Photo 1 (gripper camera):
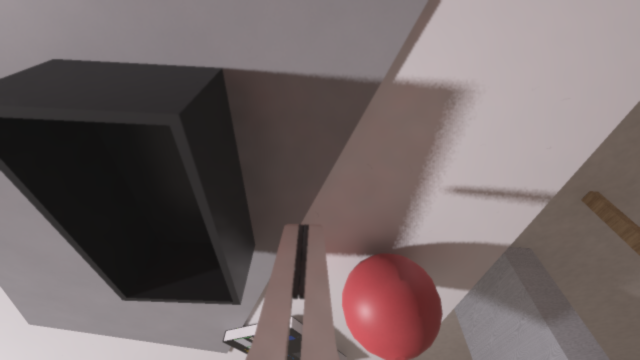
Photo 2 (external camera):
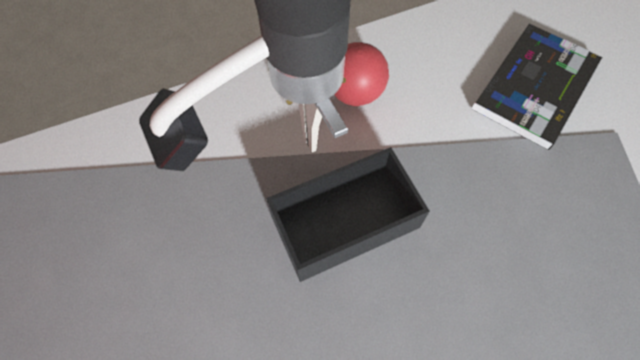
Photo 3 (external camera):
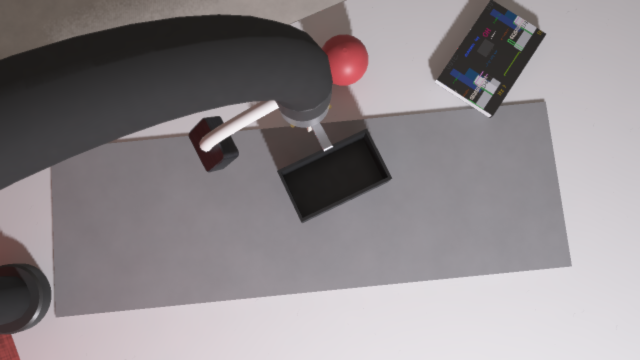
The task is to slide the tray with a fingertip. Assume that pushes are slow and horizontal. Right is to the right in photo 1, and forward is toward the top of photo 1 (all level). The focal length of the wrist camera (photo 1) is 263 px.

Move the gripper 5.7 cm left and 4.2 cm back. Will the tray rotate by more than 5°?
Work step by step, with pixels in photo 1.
The push goes from (304, 226) to (210, 271).
In photo 1, it goes mostly left.
The center of mass is at (168, 197). Projected to the push's height, it's at (150, 225).
The push's line passes below the center of mass.
Pushing left, below the center of mass, turns it clockwise.
Answer: Yes.
